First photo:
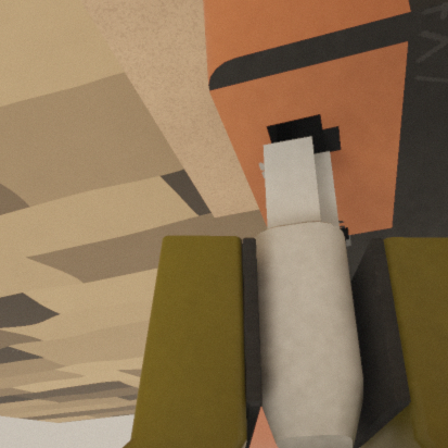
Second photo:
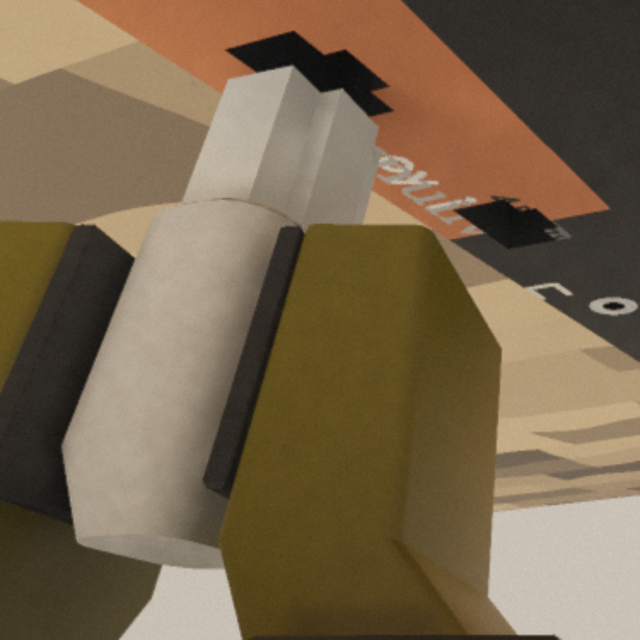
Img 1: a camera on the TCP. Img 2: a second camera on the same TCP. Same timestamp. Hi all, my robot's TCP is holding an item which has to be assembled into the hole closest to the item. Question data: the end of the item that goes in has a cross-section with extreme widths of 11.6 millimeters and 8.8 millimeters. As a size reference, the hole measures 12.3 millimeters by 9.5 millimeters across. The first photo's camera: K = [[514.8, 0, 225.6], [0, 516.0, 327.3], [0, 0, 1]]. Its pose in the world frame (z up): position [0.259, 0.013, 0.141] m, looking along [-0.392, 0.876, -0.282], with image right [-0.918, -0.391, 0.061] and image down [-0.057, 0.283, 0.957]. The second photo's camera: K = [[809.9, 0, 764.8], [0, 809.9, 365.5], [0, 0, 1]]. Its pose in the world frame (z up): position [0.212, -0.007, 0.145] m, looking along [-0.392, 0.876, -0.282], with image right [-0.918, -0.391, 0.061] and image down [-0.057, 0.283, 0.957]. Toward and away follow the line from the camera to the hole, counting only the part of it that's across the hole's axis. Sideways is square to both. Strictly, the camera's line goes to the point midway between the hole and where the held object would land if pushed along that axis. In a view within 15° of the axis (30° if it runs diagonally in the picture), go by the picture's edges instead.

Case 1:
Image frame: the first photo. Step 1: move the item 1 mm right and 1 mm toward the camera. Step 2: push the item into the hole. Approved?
No. Swing the item's rear end 10.0° away from the camera, pivoting on its tip. Twist it 2.2° counterclockwise, as seen from its rear end. Then make that move, and guide it straight in.
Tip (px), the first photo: x=292, y=169
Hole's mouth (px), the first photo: x=298, y=147
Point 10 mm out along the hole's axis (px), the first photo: x=306, y=209
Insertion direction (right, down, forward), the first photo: [-0.06, -0.96, 0.28]
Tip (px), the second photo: x=309, y=117
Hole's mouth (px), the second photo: x=315, y=82
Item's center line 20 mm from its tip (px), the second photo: x=251, y=303
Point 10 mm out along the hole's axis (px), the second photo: x=304, y=179
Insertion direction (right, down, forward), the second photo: [-0.06, -0.96, 0.28]
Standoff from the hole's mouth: 3 mm
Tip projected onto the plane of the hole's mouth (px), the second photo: x=312, y=93
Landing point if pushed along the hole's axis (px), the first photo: x=290, y=153
